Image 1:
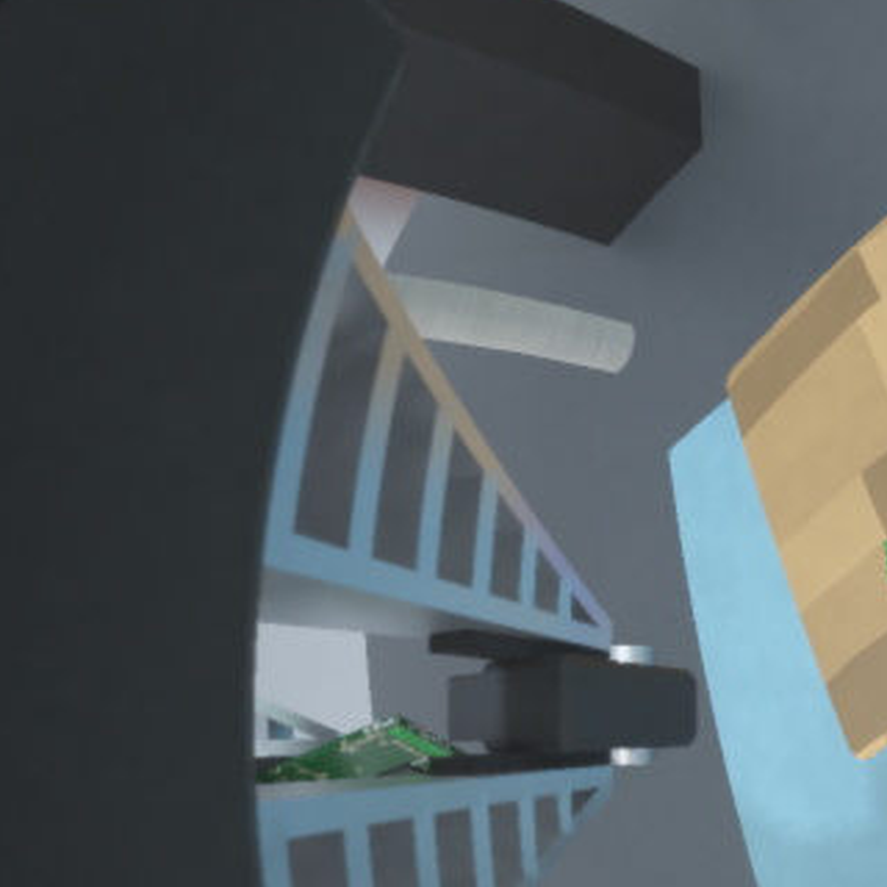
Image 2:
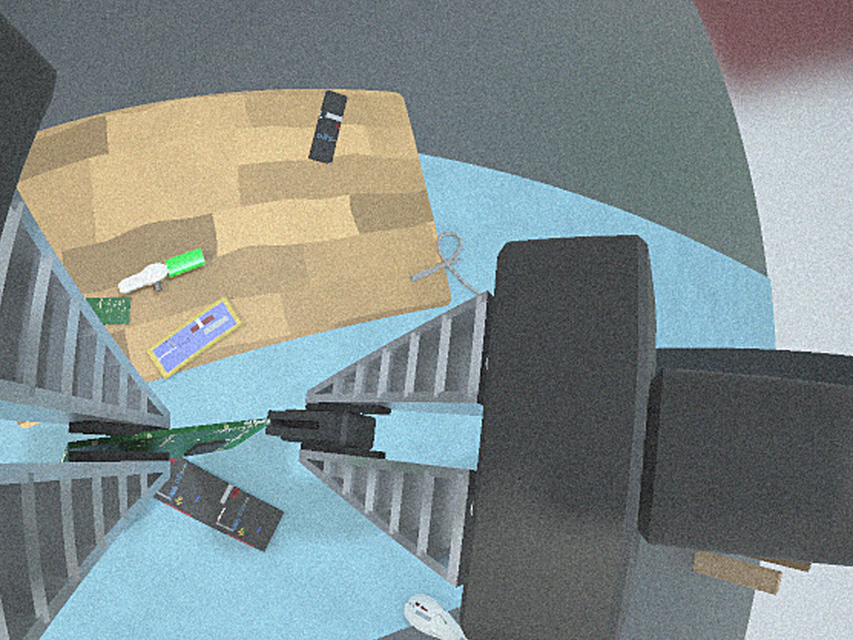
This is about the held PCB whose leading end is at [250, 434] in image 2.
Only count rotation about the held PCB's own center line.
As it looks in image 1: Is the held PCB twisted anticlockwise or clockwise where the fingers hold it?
Clockwise
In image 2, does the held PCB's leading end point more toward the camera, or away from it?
Away
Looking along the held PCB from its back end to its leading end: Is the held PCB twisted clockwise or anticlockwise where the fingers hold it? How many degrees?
17° anticlockwise
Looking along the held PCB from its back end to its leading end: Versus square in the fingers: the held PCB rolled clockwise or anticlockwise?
Anticlockwise
